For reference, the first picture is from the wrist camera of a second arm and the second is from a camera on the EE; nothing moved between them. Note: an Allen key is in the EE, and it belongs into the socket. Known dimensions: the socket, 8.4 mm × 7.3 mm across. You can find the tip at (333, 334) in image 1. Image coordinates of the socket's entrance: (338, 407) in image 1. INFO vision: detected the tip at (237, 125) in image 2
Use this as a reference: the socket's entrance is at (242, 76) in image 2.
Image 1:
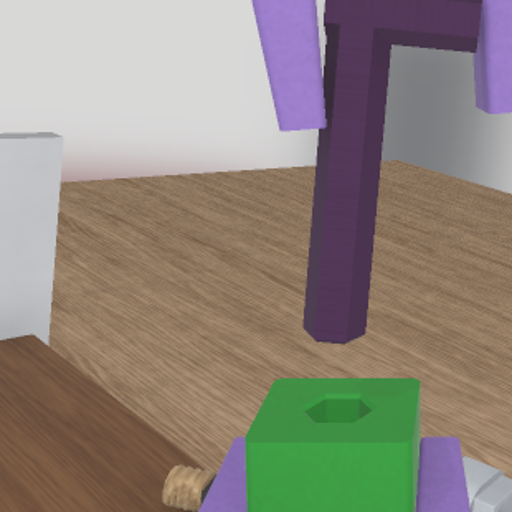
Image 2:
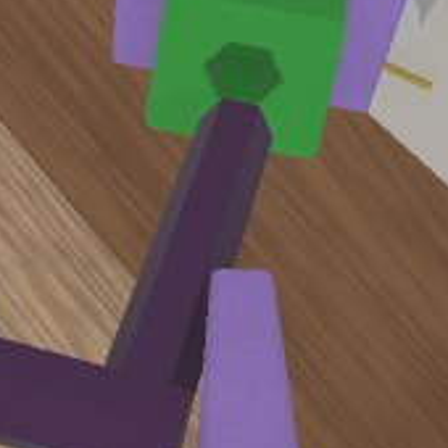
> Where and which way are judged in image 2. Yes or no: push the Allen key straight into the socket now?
No. Swing the Allen key's rear end 6° right, pivoting on its tip. Shift the Allen key 0.7 mm to the far side. Then push it straight in.
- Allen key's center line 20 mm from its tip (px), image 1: (347, 171)
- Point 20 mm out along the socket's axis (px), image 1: (336, 248)
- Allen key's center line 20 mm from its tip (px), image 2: (191, 258)
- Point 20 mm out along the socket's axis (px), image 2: (221, 198)
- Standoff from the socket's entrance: 9.6 mm
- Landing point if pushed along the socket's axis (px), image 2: (246, 71)
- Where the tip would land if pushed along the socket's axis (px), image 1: (335, 410)
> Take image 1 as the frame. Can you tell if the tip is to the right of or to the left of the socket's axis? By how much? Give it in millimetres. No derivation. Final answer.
0.4 mm left
